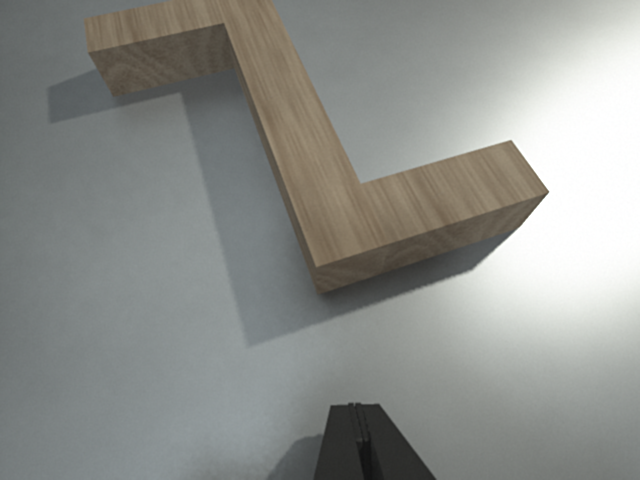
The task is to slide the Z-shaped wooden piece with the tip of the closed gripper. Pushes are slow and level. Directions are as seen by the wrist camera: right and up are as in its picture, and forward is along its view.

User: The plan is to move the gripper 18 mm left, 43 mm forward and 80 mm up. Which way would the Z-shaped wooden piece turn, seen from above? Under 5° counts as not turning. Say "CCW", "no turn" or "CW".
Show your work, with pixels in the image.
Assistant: The push goes from [355, 428] to [301, 186].
In the image, it goes mostly up.
The center of mass is at [286, 115]. Projected to the push's height, it's at [287, 125].
The push's line passes through the center of mass.
Pushing up, through the center of mass, slides it with almost no turn.
Answer: no turn
